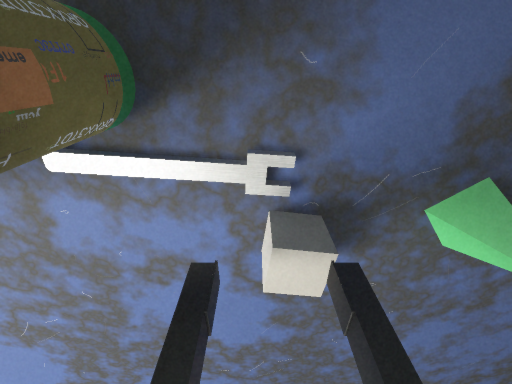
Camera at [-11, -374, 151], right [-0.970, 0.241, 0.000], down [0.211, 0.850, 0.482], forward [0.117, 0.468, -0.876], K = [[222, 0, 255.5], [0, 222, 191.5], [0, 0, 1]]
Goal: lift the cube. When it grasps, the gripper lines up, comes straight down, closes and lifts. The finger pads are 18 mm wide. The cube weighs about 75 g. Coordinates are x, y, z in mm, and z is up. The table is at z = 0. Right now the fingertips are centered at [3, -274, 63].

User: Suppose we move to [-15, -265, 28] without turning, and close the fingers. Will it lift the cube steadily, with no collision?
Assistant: Yes.

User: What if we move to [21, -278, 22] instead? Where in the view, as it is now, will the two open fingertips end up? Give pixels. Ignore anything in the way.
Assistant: [202, 228] and [287, 228]

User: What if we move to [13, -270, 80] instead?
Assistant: [198, 307] and [319, 307]
